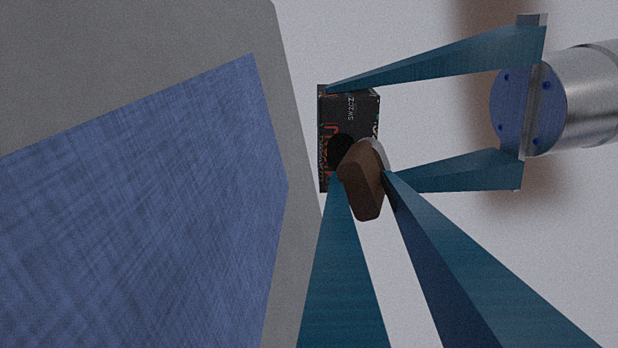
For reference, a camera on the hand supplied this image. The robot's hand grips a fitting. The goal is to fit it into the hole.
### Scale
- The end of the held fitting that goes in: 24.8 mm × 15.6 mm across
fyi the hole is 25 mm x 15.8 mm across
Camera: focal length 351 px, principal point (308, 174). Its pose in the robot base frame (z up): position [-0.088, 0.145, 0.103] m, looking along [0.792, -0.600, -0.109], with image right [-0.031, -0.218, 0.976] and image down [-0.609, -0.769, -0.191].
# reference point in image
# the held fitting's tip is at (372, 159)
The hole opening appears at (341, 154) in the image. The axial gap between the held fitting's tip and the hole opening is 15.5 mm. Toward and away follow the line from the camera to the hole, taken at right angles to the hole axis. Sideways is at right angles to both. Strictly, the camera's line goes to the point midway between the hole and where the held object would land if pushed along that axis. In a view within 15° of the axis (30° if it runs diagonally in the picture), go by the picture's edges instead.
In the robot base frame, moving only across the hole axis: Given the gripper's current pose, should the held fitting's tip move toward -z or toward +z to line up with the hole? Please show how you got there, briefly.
Move to the right ≈ -14.6 mm, along [0.07, 0.14, 0.99]
Move away from the viewer ≈ -2.3 mm, along [-0.22, -0.96, 0.16]
z: -14.6 × 0.99 + -2.3 × 0.16 = -14.8 mm
So: -z
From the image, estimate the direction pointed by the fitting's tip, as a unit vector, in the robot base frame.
[0.91, -0.30, 0.28]
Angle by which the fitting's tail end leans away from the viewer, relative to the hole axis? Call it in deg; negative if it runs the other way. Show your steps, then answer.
Tip at (372, 159)
30 mm back along its center line: (362, 182)
If it were straight, that would be at (384, 185)
The difference has a component of 7.9 px toward the viewer
At about 2.04 px/mm, that's 7.9 / 2.04 = 3.9 mm
Its tail end leans asin(3.9 / 30) = 7° that way, so its tip points away from the viewer
So: -7
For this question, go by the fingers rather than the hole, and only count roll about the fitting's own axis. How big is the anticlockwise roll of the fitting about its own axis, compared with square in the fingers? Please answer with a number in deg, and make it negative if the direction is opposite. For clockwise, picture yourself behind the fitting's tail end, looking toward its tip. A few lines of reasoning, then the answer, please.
Across its tip, its midline runs from (358, 163) to (386, 154)
Square in the fingers, that would run from (357, 157) to (387, 160)
So it's rolled about 24° anticlockwise
So: 24
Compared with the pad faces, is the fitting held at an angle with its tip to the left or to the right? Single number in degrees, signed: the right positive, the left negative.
18
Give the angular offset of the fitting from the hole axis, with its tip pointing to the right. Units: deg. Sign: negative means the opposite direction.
17
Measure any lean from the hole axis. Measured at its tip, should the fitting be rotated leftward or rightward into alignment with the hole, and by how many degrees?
Leftward, 17°
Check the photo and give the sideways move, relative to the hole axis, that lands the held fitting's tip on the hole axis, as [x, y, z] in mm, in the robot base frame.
[-0.5, 0.1, -14.8]
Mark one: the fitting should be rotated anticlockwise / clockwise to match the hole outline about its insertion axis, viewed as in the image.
clockwise
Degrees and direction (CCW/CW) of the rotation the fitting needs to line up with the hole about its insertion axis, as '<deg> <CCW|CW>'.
24 CW
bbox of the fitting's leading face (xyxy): [354, 137, 390, 179]
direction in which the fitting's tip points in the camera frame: [0.31, -0.38, 0.87]
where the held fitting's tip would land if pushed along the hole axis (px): (367, 148)
